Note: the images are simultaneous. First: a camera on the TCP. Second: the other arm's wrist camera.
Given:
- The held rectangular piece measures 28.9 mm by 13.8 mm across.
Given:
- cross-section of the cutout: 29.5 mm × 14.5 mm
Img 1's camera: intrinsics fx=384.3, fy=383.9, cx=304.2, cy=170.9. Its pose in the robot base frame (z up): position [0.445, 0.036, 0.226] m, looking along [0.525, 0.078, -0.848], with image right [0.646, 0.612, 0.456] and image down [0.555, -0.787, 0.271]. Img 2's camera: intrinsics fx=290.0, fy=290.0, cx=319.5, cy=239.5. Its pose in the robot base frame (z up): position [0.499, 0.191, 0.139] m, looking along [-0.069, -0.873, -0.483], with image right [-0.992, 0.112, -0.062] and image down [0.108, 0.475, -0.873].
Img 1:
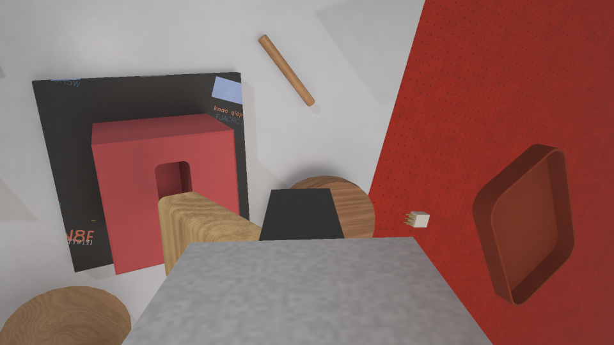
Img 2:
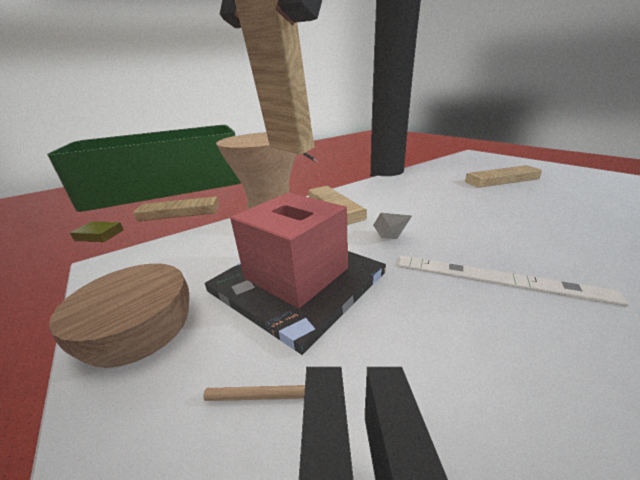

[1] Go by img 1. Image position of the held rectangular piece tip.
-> (182, 235)
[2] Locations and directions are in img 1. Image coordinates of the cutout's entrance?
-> (175, 194)
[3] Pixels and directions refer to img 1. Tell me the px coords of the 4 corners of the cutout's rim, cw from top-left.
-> (153, 164), (189, 160), (195, 222), (162, 228)
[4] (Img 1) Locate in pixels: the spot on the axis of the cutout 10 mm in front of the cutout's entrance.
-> (180, 202)
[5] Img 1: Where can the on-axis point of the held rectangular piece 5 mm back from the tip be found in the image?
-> (188, 239)
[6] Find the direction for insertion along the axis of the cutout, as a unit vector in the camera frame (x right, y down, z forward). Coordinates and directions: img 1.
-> [-0.46, -0.27, 0.85]
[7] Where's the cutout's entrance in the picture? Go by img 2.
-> (292, 212)
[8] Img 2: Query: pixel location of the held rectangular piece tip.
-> (291, 146)
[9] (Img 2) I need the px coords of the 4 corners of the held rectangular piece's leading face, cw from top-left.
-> (268, 146), (283, 138), (316, 146), (300, 155)
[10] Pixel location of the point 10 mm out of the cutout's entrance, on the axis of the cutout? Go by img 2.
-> (290, 198)
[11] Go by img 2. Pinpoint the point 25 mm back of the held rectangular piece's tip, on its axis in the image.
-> (283, 103)
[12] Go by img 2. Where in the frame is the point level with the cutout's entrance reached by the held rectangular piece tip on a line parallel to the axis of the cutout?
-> (298, 210)
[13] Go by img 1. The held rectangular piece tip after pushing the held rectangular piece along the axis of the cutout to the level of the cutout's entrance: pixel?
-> (163, 194)
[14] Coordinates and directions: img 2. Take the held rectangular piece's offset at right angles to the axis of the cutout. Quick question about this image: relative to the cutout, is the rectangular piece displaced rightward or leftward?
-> It's displaced rightward.
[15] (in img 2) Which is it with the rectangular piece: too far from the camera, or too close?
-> Too far from the camera, 2 mm.
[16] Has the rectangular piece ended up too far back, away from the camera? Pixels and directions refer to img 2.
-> Yes
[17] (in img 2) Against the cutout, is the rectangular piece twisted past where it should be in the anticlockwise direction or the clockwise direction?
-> clockwise
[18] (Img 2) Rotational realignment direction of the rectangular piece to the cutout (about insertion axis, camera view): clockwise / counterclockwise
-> counterclockwise
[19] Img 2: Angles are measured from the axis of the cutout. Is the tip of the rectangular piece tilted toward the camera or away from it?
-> away
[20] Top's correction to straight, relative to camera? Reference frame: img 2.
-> 10° away from the camera.
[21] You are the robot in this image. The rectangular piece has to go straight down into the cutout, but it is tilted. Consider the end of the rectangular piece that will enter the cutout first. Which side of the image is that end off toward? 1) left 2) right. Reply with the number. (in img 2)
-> 2
